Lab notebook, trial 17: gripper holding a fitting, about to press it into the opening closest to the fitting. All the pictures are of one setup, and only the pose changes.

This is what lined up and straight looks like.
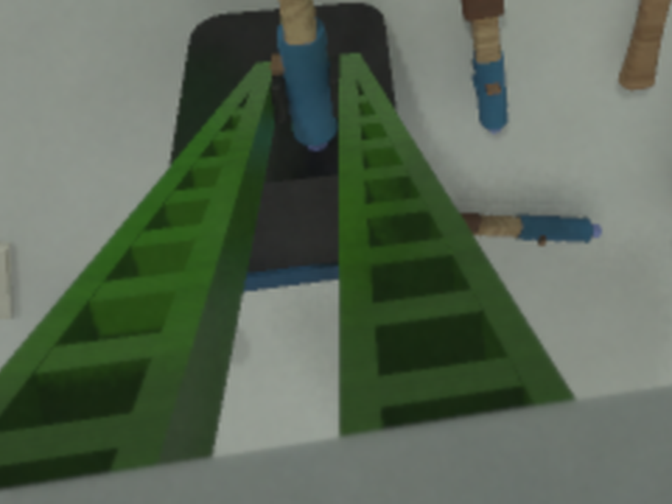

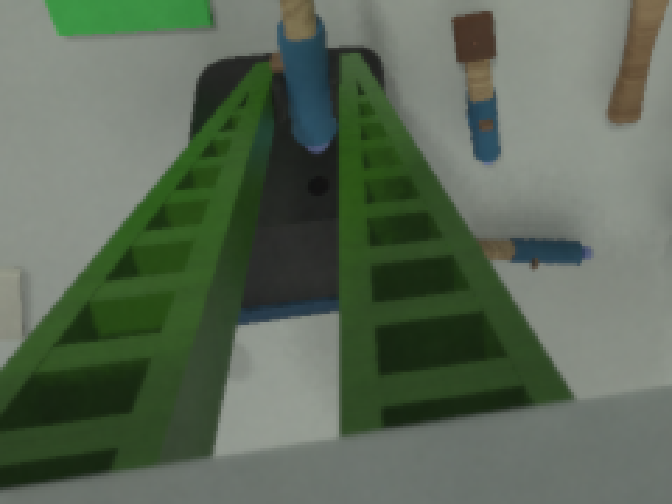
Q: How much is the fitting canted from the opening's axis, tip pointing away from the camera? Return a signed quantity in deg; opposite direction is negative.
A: -2.5

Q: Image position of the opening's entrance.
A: x=318, y=186
